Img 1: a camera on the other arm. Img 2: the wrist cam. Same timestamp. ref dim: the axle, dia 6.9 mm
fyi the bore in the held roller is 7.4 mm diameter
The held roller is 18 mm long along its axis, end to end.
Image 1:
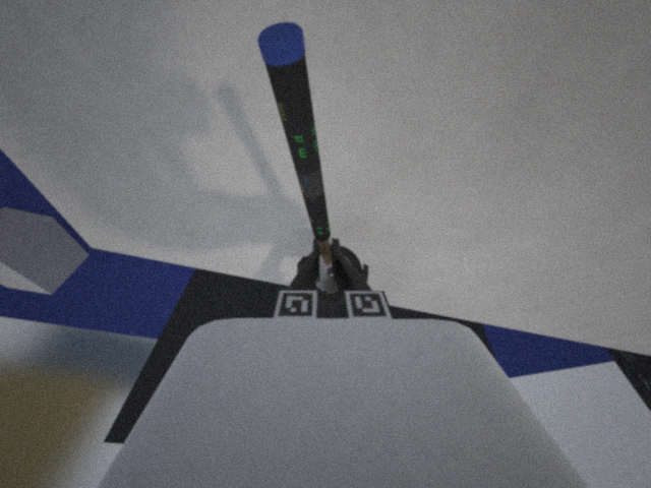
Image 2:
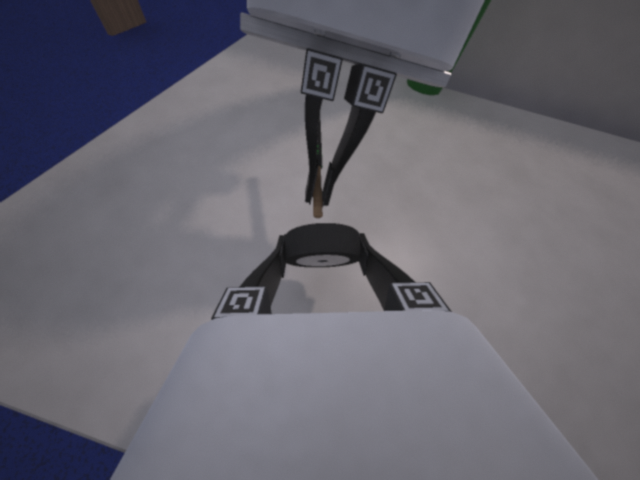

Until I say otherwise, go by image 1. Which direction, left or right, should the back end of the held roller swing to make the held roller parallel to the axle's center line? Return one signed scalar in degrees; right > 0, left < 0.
0

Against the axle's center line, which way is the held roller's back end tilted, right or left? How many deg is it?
0°

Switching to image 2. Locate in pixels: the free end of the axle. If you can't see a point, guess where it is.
(318, 216)

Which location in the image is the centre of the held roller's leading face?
(321, 236)

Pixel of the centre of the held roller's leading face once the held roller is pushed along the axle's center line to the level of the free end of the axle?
(321, 215)

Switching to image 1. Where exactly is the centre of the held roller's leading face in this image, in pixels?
(331, 271)

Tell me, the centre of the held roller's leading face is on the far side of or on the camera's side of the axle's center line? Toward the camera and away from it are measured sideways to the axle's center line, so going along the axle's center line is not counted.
Camera's side

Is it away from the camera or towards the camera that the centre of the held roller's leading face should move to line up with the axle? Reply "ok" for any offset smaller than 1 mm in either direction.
Away

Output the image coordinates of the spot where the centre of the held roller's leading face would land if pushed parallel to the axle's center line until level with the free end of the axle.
(330, 264)

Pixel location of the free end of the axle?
(328, 261)

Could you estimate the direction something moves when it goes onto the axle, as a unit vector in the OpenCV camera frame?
[-0.12, -0.43, -0.89]

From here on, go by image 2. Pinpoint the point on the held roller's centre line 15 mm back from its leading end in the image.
(322, 257)

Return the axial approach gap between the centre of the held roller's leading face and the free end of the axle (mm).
15.2 mm

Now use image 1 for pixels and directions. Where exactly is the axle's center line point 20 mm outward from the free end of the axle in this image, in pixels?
(329, 270)

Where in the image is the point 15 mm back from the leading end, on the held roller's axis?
(332, 277)

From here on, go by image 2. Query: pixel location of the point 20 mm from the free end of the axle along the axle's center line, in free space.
(319, 243)

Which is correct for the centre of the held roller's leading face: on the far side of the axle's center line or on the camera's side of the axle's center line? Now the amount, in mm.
Camera's side, 2.3 mm

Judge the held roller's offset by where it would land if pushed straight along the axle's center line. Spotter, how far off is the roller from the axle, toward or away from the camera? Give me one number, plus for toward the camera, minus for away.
+2.3 mm
